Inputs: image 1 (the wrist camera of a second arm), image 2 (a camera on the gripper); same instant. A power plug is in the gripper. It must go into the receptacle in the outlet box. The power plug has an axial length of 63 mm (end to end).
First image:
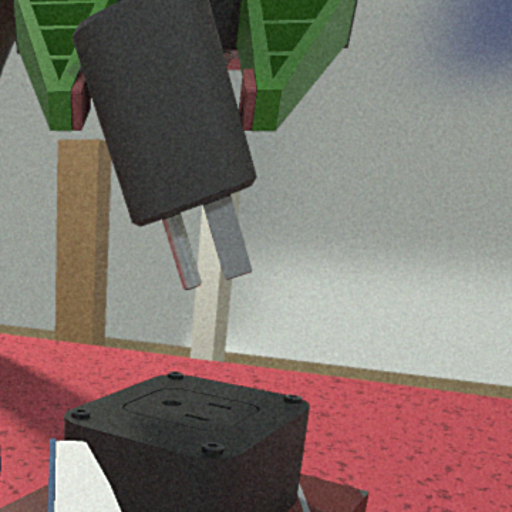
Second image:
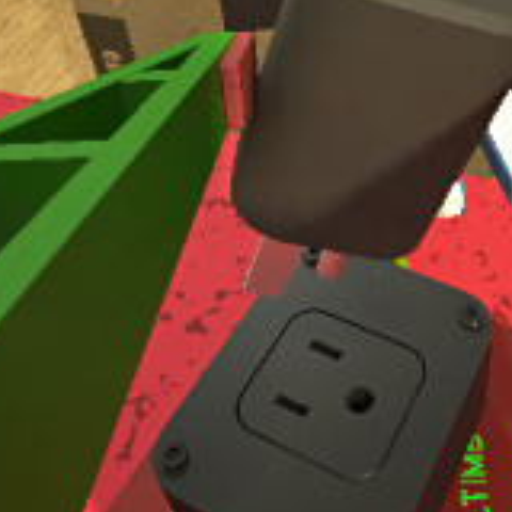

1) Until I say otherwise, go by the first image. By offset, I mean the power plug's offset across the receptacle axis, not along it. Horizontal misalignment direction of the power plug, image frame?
right
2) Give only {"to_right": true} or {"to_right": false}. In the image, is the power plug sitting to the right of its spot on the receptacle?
{"to_right": true}
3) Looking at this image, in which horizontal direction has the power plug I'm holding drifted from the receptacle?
To the right.
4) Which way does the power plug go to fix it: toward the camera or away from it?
Away from the camera, 3.0 mm.
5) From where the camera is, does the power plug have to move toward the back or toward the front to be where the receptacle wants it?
back
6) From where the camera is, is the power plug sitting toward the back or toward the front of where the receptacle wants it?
front
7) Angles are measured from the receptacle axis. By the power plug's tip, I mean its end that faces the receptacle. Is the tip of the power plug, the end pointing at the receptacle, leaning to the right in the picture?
Yes
